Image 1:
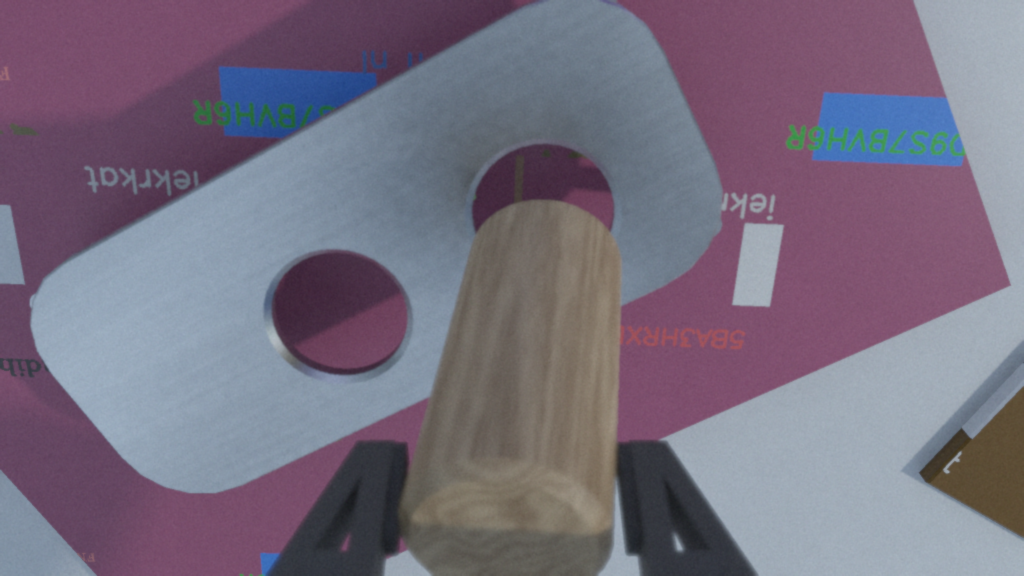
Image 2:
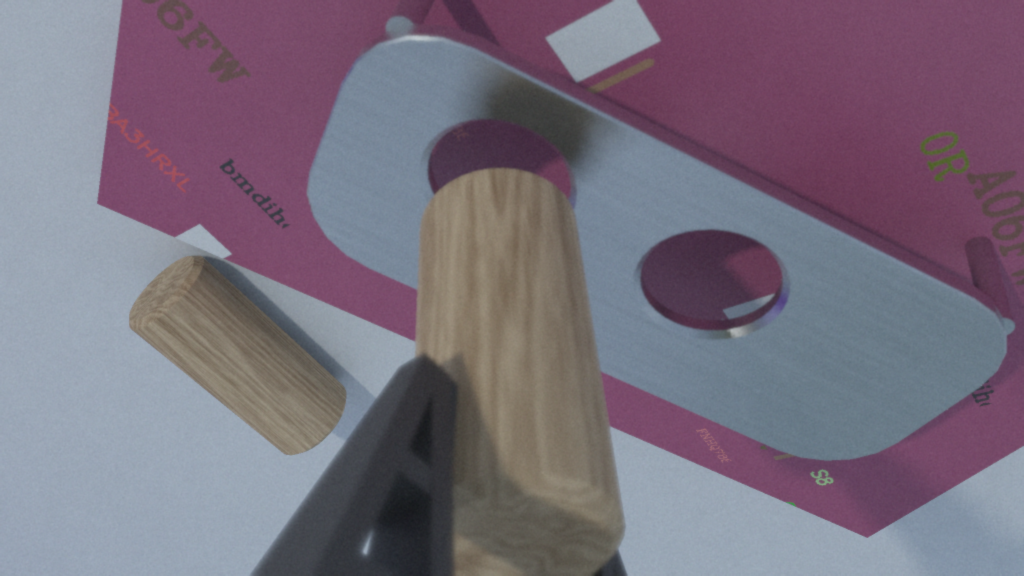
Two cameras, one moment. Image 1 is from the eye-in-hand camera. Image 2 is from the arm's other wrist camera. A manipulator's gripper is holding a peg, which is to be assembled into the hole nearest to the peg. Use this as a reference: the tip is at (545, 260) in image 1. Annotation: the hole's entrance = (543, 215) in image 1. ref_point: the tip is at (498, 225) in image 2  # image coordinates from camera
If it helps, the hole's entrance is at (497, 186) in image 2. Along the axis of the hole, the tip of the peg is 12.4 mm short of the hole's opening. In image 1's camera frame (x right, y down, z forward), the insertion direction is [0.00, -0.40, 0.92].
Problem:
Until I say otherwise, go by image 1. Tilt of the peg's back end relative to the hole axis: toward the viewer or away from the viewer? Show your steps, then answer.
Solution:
Tip at (545, 260)
50 mm back along its center line: (511, 489)
If it were straight, that would be at (560, 422)
The difference has a component of 69.5 px away from the viewer
At about 7.12 px/mm, that's 69.5 / 7.12 = 9.8 mm
Its back end leans asin(9.8 / 50) = 11° that way, so its tip points toward the viewer
=> away
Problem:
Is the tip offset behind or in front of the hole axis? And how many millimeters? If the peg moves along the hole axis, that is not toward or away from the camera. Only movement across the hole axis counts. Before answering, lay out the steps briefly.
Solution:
Image 1: tip at (545, 260), hole at (543, 215)
Image 2: tip at (498, 225), hole at (497, 186)
Let g be the gap along the axis, d the offset away from image 1's camera, and s the offset to the right in image 1
s ≈ -0.3 mm
In image 1 it looks 7.4 mm out along the axis: 0.33 g + 0.94 d = 7.4
In image 2 it looks 5.9 mm out along the axis: 0.65 g - 0.65 d - 0.4 s = 5.9
Solving: g = 12.4 mm, d = 3.5 mm
=> behind, 3.5 mm
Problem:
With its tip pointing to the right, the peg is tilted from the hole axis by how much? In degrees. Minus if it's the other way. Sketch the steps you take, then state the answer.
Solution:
Tip at (545, 260)
50 mm back along its center line: (511, 489)
If it were straight, that would be at (560, 422)
The difference has a component of 56.5 px to the left
At about 8.45 px/mm, that's 56.5 / 8.45 = 6.7 mm
Its back end leans asin(6.7 / 50) = 8° that way, so its tip points to the right
=> 8
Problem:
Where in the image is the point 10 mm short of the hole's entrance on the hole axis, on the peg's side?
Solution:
(545, 235)
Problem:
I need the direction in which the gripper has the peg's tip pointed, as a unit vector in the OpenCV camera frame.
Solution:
[0.11, -0.58, 0.81]
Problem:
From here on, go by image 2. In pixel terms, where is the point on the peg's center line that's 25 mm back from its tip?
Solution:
(505, 338)
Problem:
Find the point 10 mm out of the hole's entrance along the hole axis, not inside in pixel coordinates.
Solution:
(485, 224)
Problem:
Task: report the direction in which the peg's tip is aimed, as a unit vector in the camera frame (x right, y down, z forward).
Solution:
[-0.05, -0.68, 0.73]
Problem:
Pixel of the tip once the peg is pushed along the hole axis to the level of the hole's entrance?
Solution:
(512, 178)
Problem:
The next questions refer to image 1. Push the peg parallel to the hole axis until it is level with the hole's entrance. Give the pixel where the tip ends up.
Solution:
(543, 234)
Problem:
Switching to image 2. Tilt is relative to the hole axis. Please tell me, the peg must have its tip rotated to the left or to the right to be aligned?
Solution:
To the right.
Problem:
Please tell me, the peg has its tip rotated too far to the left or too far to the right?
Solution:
Too far to the left.
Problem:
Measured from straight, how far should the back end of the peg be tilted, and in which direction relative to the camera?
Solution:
5°, away from the camera
